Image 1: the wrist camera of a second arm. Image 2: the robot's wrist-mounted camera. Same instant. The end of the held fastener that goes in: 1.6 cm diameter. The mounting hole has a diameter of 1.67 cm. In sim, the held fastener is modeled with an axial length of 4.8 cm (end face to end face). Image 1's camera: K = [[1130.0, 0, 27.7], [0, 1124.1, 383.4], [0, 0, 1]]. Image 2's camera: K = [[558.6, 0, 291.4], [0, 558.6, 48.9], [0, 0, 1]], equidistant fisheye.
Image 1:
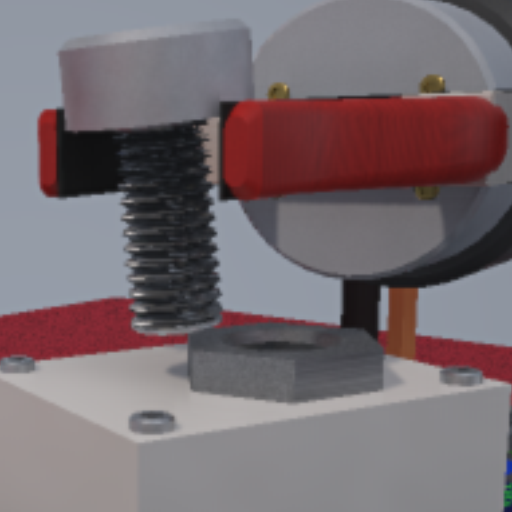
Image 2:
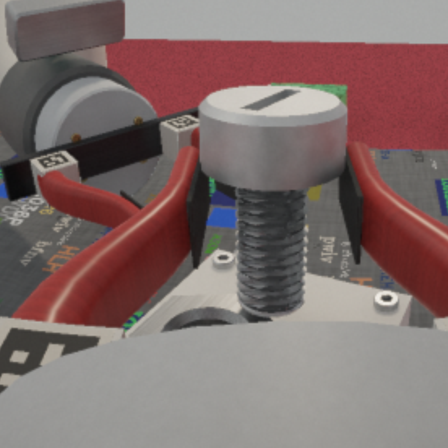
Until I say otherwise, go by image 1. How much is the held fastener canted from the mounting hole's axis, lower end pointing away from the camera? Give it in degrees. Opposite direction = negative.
4
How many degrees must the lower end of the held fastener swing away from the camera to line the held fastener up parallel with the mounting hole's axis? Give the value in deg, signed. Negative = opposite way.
-4
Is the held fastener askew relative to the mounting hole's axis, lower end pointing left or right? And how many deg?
Right, 5°
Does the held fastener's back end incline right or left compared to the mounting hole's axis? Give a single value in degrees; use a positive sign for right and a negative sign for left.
-5
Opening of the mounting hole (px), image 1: [280, 339]
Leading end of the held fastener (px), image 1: [177, 324]
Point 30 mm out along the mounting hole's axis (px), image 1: [284, 158]
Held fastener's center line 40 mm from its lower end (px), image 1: [156, 82]
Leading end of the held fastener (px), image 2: [270, 300]
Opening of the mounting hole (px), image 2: [206, 335]
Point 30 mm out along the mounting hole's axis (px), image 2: [192, 222]
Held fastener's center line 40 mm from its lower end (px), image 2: [272, 137]
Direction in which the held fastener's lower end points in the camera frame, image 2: [-0.02, 0.99, 0.14]
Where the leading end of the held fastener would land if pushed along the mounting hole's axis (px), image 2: [271, 308]
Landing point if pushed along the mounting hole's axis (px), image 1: [177, 340]
